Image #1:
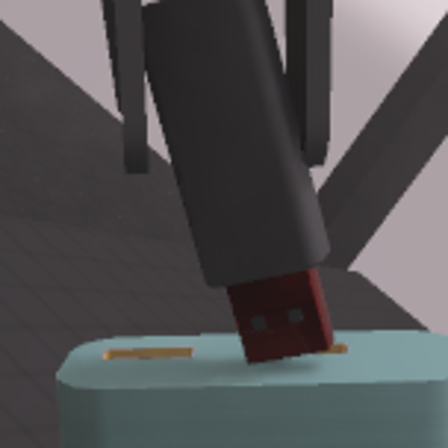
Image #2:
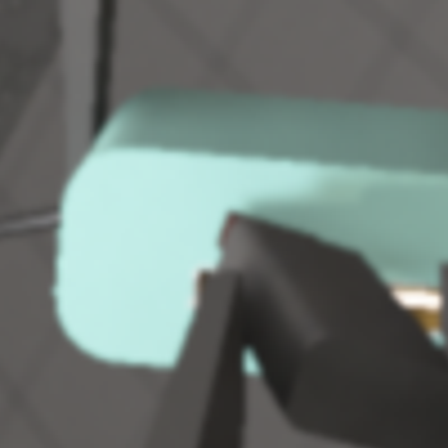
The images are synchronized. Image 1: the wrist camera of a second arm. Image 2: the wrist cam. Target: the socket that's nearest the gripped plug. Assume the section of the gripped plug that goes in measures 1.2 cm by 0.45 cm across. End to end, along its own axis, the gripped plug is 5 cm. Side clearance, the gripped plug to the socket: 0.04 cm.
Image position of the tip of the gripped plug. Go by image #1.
(291, 353)
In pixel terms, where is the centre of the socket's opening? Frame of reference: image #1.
(302, 349)
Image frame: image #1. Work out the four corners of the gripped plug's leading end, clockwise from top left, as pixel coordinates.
(255, 354), (336, 340), (329, 351), (247, 365)
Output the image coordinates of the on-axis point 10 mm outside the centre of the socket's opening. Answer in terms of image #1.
(301, 282)
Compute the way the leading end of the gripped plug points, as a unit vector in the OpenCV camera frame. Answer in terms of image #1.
[0.26, 0.94, 0.22]
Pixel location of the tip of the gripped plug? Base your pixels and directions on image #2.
(267, 239)
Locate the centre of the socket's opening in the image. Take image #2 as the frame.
(247, 294)
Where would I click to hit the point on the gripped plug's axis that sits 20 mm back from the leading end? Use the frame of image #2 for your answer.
(305, 294)
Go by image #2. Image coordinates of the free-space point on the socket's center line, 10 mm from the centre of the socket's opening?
(243, 322)
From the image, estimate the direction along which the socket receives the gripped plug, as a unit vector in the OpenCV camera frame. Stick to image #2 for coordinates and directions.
[0.00, -0.07, 1.00]
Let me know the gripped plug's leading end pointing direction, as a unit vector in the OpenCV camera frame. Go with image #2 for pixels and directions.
[-0.23, -0.08, 0.97]
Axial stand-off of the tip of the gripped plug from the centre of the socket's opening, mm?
1.6 mm
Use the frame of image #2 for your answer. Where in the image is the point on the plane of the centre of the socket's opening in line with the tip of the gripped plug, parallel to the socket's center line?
(268, 236)
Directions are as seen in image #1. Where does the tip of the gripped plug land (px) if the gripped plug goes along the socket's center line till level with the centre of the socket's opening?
(291, 363)
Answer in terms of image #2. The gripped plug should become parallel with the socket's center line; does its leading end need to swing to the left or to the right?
Right
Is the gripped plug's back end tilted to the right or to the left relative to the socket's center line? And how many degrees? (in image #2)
13° right
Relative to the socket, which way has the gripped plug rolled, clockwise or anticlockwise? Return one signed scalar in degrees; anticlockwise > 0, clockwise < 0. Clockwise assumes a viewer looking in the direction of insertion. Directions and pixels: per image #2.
-15
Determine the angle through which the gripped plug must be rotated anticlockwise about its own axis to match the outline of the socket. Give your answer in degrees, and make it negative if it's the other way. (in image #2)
15
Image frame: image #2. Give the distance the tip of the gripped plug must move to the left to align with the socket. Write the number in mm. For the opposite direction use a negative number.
1.5
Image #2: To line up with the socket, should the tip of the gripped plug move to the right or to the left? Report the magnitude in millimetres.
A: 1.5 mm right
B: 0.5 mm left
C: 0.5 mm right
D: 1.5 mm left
D
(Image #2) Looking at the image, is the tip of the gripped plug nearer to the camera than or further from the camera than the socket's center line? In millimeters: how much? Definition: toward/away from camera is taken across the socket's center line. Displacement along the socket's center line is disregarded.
7.4 mm nearer
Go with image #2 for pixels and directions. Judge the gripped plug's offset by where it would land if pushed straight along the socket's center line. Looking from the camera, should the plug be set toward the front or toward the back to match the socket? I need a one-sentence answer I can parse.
It should be set toward the back.
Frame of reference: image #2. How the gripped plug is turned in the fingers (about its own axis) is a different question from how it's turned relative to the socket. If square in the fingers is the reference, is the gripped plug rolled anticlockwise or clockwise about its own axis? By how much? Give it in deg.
23° clockwise
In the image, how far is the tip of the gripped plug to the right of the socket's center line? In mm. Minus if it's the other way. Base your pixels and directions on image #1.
-1.6
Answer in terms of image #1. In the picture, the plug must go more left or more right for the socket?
More right
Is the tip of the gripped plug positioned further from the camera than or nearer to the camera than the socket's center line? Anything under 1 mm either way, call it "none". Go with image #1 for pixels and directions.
Nearer
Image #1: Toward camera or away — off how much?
7.4 mm toward the camera.
